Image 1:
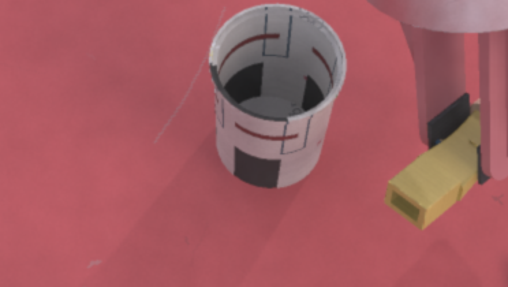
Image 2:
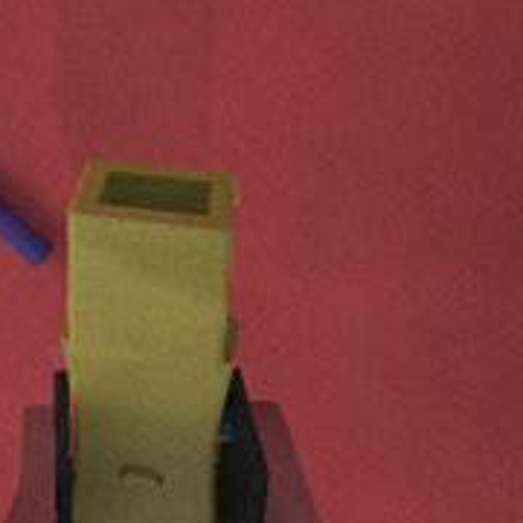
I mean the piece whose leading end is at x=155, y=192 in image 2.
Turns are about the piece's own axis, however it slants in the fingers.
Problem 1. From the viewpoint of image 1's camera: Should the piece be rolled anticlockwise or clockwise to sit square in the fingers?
anticlockwise
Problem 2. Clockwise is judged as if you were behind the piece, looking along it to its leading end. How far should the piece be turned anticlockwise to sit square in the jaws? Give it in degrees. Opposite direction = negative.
-13
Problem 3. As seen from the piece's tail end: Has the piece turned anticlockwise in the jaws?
yes
